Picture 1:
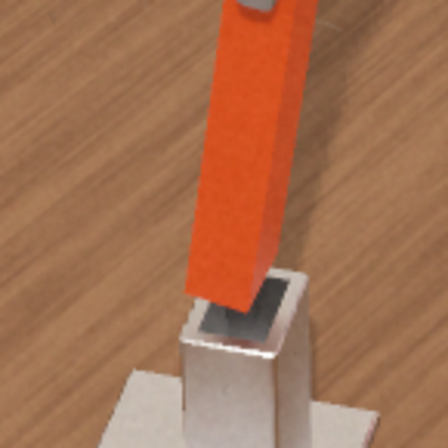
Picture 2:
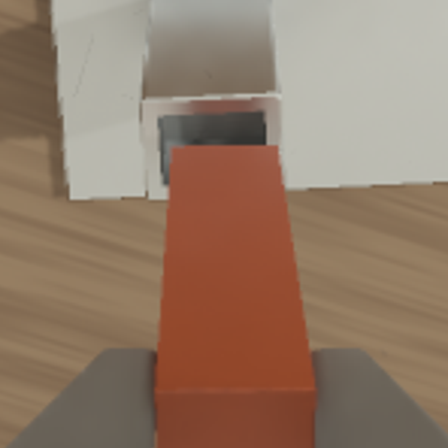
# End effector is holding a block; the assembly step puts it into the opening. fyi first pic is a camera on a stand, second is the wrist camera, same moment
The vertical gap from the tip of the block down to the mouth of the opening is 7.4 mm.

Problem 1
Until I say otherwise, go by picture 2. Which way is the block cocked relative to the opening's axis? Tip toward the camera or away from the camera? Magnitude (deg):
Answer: away, 8°
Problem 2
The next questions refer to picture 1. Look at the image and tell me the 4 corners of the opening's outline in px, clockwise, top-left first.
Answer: (224, 268), (290, 280), (264, 343), (197, 331)
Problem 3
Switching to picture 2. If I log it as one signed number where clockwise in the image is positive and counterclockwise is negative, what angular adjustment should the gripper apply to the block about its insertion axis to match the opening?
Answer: -3°
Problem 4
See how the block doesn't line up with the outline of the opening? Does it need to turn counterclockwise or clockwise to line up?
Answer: counterclockwise
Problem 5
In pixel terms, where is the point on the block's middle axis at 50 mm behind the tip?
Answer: (230, 329)
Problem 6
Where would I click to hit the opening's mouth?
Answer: (213, 148)
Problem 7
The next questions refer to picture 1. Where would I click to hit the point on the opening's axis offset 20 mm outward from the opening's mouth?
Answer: (240, 205)
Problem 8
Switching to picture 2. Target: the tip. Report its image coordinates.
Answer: (224, 181)
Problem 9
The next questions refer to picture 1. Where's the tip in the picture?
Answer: (231, 273)
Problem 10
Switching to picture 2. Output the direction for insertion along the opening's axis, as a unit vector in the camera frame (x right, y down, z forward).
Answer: [-0.01, -0.32, 0.95]
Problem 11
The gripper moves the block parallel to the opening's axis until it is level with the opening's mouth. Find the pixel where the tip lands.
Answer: (224, 157)
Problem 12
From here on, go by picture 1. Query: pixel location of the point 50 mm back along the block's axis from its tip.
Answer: (268, 20)
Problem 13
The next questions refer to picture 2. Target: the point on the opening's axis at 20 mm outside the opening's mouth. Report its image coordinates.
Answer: (213, 215)
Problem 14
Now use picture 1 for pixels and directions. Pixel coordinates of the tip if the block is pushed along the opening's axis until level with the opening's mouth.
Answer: (232, 310)
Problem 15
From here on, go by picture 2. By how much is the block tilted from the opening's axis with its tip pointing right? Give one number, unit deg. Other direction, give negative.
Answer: 0
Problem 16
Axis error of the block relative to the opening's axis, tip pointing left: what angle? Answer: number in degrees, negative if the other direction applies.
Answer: 0
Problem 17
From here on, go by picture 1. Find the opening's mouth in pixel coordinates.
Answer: (244, 305)
